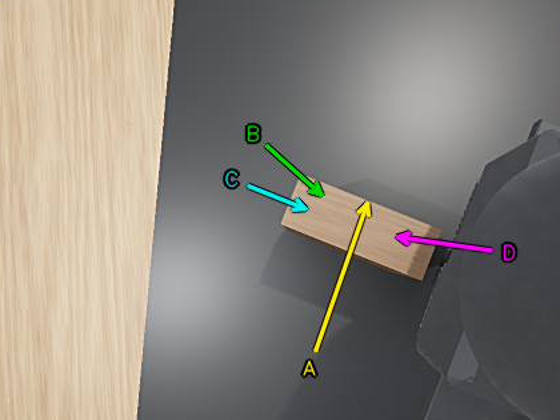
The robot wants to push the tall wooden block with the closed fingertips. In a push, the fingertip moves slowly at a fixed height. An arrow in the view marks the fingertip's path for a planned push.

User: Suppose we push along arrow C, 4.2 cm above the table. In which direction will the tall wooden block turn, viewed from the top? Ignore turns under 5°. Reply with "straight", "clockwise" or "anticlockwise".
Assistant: straight
